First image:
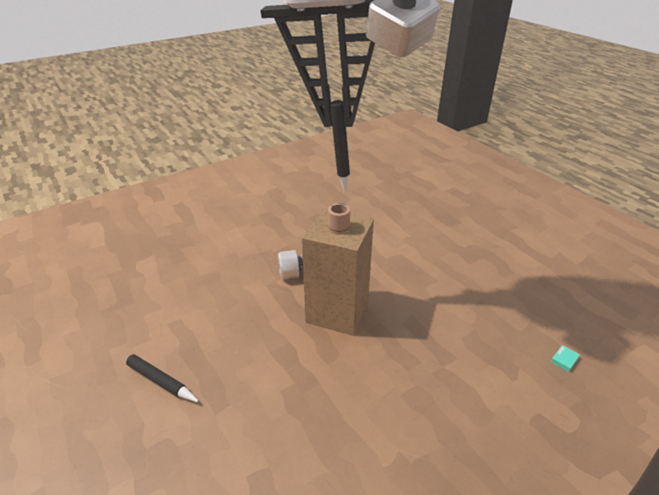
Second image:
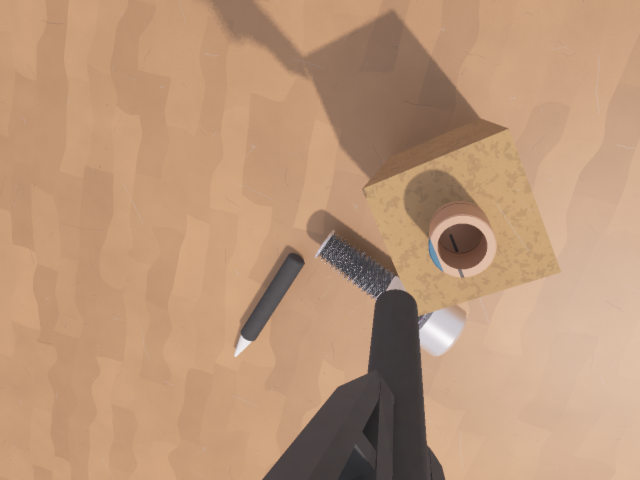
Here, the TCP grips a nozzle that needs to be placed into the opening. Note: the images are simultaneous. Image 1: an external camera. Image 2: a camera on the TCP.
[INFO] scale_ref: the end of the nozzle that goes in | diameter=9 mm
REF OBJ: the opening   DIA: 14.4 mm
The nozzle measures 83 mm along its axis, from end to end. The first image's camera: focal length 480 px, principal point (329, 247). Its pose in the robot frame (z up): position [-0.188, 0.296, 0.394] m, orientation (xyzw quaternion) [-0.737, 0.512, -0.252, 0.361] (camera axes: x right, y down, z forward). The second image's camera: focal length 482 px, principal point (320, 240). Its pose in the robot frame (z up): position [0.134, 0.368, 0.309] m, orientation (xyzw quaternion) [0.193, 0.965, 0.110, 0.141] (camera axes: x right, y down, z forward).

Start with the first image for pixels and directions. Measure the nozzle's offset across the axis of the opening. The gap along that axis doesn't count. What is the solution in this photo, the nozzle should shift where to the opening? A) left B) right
A
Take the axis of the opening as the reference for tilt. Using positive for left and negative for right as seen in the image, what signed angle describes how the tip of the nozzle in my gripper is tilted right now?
-6°
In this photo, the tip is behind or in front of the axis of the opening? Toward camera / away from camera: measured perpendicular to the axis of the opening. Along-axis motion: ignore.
behind
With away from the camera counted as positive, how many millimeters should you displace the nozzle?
-20.5 mm
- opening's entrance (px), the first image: (339, 208)
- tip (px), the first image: (345, 192)
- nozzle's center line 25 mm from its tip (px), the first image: (343, 167)
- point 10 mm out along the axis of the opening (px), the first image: (339, 199)
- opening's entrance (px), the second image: (462, 246)
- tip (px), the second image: (396, 278)
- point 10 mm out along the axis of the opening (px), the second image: (463, 256)
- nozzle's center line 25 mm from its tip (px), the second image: (395, 319)
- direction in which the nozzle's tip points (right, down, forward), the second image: [0.16, -0.34, 0.93]
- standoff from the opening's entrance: 0.42 cm
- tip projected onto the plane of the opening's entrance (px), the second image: (397, 274)
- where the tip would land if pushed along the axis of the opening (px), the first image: (345, 196)
